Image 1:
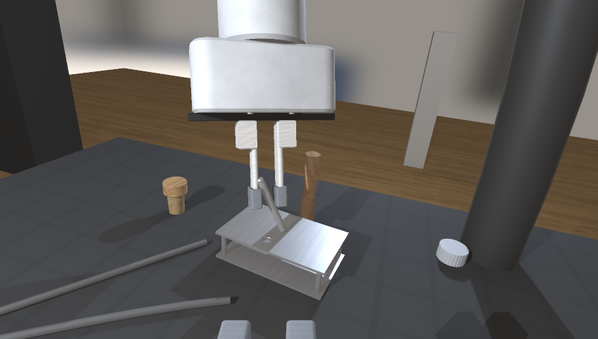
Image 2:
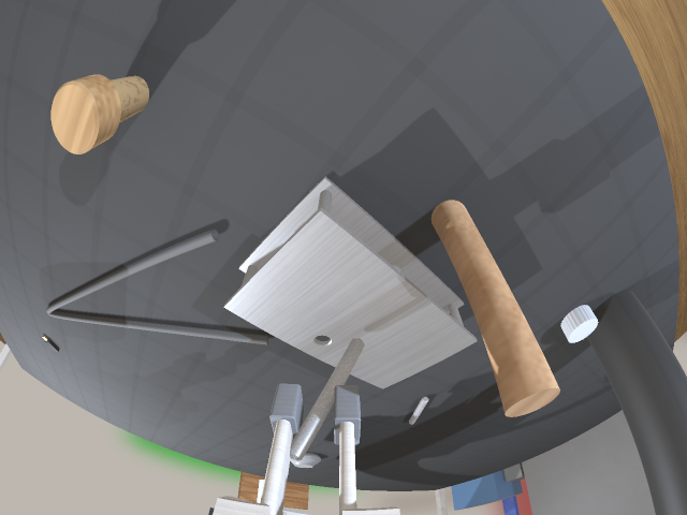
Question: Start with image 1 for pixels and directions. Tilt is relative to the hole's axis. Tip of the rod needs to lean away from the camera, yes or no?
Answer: No
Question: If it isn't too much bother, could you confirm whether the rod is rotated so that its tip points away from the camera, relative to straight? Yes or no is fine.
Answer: Yes
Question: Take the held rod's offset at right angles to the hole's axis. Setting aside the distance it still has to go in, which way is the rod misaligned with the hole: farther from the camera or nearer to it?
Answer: Farther
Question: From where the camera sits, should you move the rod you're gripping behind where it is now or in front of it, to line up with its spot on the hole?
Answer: In front
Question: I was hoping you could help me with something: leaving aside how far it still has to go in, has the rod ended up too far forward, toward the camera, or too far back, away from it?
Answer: back
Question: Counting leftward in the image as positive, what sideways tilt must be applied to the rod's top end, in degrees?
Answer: -24°
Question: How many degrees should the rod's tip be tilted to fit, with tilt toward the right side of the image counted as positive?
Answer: -24°
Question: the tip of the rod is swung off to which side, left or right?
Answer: right
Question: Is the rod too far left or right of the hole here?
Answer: right
